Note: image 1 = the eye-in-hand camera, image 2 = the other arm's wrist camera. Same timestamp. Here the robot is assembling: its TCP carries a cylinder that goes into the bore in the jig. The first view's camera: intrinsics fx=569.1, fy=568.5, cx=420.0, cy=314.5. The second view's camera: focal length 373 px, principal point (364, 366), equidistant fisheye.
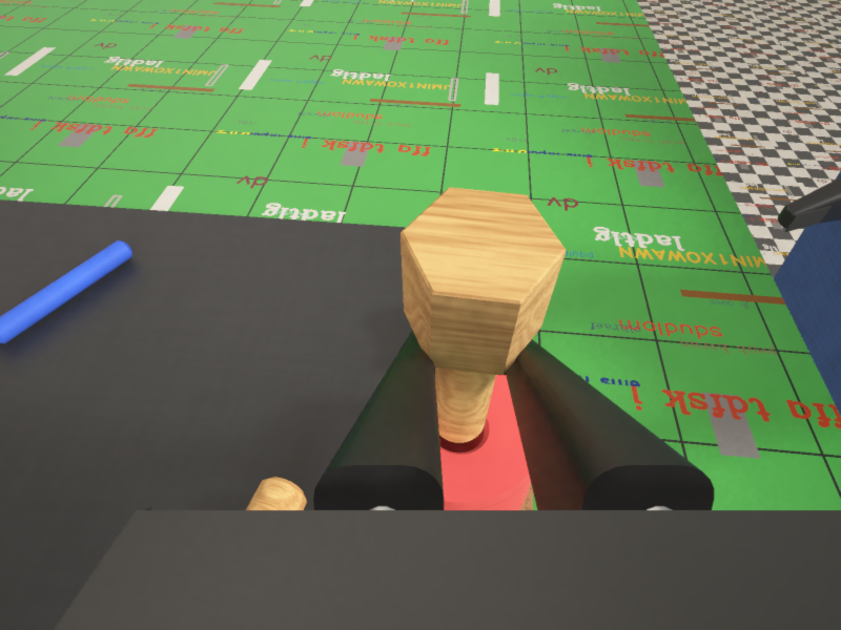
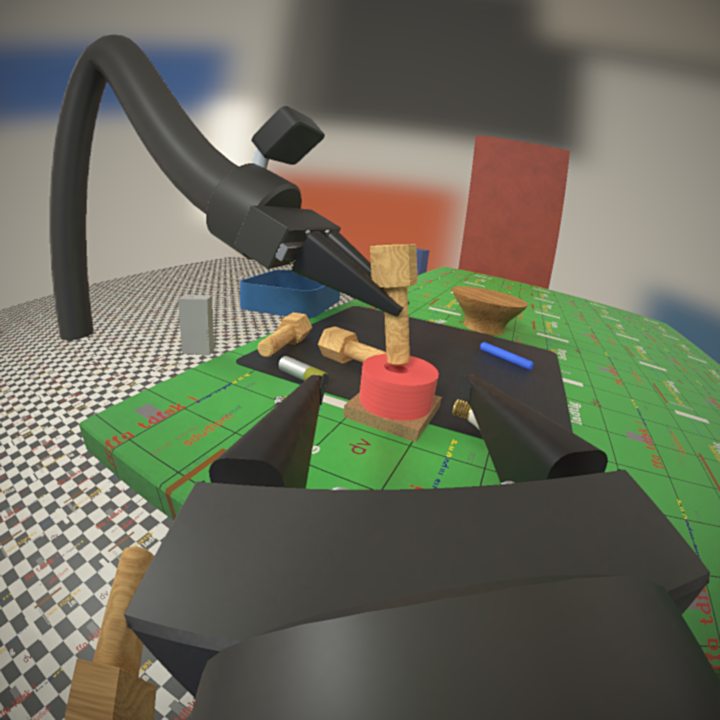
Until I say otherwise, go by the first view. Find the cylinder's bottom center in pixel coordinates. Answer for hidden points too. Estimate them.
(458, 419)
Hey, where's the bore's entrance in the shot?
(457, 426)
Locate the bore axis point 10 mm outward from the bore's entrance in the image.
(459, 409)
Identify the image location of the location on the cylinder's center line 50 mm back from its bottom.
(468, 340)
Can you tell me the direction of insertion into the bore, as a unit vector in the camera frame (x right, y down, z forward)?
[-0.02, 0.69, 0.72]
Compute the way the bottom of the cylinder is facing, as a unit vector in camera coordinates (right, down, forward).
[0.00, 0.56, 0.83]
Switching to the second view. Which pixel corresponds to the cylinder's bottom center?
(398, 362)
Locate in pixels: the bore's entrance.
(397, 367)
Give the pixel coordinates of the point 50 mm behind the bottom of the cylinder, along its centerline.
(395, 297)
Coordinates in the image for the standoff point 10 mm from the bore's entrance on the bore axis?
(399, 355)
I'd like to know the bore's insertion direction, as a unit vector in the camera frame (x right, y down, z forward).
[-0.10, 0.91, 0.40]
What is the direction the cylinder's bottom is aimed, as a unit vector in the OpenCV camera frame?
[0.06, 0.94, 0.33]
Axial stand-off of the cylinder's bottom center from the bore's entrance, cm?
0.40 cm
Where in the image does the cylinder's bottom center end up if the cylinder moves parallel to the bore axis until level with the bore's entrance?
(397, 367)
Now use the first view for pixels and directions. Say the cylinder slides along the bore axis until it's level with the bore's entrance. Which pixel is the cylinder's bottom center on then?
(457, 426)
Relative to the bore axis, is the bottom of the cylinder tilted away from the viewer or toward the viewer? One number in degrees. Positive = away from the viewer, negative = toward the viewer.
10
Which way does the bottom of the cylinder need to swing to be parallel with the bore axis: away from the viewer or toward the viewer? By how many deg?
Toward, 10 degrees
